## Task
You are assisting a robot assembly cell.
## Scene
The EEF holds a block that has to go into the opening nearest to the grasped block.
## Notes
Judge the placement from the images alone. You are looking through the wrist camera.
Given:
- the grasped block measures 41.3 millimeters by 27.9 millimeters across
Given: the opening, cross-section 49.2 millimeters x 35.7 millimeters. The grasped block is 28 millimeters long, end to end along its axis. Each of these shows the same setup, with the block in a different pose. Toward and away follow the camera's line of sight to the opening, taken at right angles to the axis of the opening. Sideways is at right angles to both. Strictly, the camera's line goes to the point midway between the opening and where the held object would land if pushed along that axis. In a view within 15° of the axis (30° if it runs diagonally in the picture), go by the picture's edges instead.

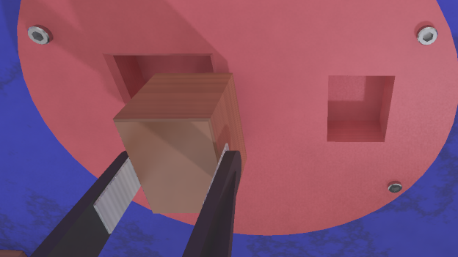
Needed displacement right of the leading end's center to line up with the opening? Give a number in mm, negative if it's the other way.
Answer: -11
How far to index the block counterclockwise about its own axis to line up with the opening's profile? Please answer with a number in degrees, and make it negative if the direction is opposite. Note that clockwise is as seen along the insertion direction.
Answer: 0
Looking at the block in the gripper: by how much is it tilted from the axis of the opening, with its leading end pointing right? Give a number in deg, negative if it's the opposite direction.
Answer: 2
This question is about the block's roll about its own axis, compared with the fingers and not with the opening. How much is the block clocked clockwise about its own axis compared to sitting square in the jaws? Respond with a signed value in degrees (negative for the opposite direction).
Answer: 0
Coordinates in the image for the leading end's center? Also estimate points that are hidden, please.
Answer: [205, 118]
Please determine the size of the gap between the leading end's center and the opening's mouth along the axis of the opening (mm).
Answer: 4

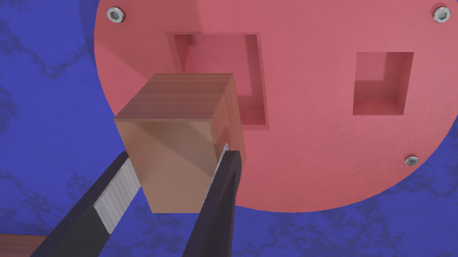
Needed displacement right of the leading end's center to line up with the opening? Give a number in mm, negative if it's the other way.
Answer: 0
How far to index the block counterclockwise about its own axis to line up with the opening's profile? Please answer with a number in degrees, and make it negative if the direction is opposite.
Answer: 0
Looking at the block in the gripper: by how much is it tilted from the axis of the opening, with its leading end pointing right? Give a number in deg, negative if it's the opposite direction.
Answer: 0
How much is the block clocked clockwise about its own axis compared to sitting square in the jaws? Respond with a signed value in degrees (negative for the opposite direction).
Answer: 0
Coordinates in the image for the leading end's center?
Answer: [205, 118]
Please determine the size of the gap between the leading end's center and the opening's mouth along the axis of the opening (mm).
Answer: 25

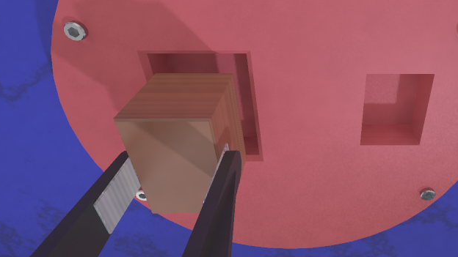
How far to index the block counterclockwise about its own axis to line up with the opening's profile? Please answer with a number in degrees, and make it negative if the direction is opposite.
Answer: 0
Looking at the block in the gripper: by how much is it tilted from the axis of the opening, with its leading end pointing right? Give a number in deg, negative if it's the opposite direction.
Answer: 0
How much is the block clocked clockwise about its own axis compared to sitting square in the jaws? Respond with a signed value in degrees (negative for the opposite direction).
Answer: 0
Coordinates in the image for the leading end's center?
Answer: [205, 118]
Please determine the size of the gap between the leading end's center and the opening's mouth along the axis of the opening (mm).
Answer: 1

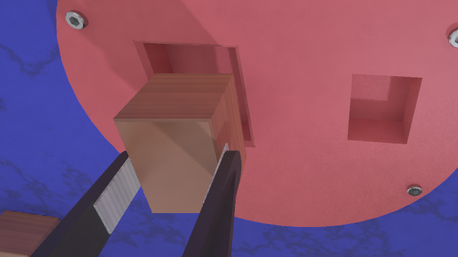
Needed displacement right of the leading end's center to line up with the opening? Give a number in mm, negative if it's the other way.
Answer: -5
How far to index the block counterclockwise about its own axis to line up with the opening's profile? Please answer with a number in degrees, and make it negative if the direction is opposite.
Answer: 0
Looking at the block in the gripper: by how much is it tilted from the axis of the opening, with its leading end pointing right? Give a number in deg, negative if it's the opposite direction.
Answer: -2
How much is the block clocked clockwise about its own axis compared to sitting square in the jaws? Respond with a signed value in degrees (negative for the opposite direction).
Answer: 0
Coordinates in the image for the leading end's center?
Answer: [205, 118]
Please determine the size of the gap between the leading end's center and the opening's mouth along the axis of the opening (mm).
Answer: 8

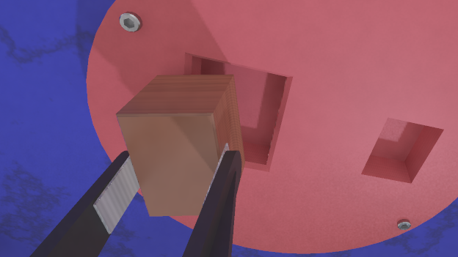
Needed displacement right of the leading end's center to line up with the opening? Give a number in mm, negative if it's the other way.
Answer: 9
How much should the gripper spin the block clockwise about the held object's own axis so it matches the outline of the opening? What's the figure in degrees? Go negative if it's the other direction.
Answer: 14
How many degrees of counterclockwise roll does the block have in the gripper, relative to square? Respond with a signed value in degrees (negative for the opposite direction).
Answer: 0
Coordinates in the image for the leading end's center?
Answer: [205, 121]
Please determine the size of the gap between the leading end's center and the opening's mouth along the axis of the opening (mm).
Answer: 4

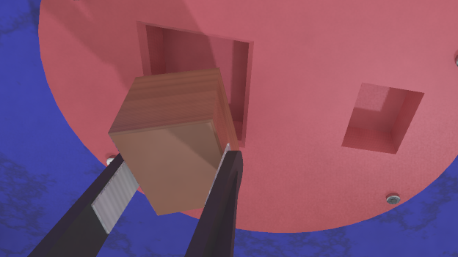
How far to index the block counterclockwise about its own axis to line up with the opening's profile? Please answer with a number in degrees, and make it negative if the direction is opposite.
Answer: -12
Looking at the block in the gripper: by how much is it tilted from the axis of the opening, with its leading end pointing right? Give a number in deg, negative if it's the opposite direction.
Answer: -11
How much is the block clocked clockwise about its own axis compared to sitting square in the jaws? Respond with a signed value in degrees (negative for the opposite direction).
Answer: -1
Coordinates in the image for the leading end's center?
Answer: [193, 114]
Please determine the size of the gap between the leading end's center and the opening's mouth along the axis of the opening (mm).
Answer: 4

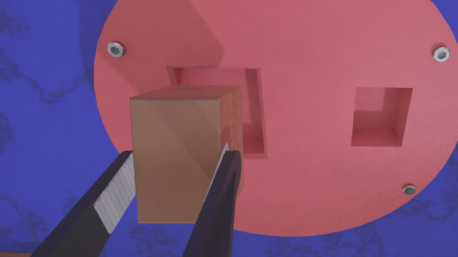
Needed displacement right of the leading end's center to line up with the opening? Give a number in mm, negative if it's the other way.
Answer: 2
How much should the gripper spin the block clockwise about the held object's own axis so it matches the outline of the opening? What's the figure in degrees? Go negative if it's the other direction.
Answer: 1
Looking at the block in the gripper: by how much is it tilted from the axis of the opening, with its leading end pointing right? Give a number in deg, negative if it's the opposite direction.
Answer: 11
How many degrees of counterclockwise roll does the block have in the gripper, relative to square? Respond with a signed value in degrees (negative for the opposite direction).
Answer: 0
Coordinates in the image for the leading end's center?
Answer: [208, 136]
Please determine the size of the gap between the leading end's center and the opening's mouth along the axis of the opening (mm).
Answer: 19

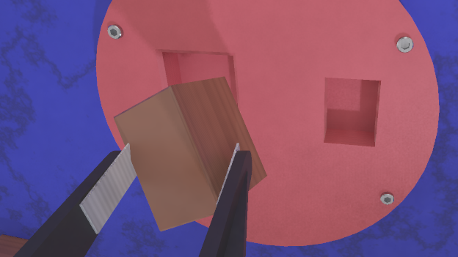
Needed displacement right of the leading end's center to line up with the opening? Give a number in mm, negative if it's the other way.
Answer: -16
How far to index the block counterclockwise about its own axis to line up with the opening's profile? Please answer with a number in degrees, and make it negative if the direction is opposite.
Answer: -29
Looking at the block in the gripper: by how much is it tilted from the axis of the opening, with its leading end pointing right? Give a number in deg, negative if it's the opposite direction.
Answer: 18
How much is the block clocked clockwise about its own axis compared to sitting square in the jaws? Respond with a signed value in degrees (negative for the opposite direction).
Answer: -25
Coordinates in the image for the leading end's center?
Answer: [219, 136]
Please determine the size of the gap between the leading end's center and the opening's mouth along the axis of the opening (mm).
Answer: 29
